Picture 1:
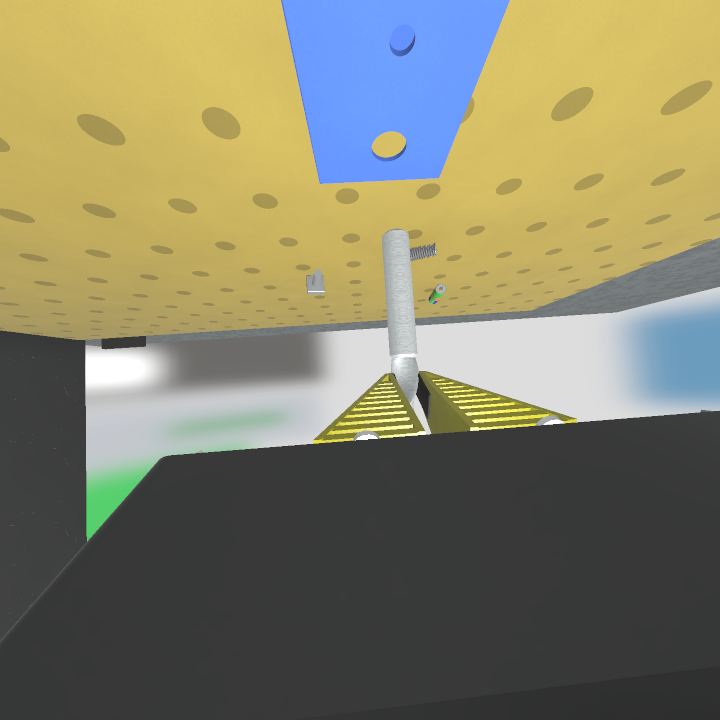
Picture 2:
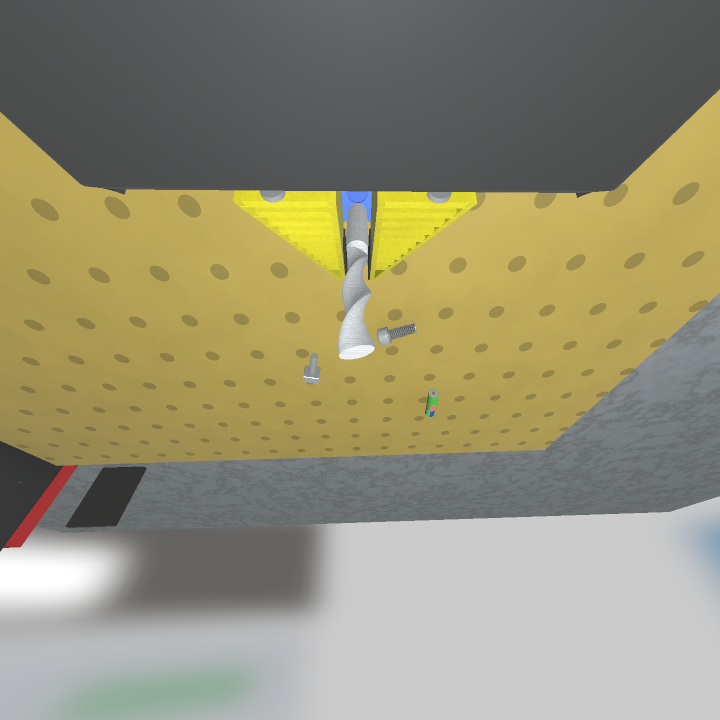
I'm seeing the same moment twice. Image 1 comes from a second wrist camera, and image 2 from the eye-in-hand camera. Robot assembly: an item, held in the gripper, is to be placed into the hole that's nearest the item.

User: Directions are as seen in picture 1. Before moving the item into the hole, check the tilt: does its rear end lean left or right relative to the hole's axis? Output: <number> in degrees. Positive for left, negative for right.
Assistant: +0.3
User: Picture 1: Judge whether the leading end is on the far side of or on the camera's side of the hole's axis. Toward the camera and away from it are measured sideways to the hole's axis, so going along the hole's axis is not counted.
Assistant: far side
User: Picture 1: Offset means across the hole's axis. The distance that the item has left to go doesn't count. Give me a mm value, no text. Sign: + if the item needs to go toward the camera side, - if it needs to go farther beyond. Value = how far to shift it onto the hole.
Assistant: 1.3
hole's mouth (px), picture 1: (389, 147)
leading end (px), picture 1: (394, 234)
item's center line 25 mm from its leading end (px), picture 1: (399, 299)
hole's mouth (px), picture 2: (357, 191)
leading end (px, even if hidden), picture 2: (357, 213)
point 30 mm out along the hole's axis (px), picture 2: (357, 208)
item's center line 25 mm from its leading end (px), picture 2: (357, 232)
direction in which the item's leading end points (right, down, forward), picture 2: [-0.02, -0.73, 0.68]
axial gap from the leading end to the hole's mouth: 33.7 mm
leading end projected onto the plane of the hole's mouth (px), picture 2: (357, 193)
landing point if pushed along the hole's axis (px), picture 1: (388, 150)
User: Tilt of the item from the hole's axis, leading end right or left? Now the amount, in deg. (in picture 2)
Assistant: 0.3° right
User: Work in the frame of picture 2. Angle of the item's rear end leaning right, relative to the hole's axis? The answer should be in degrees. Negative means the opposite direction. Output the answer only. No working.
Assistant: -0.3
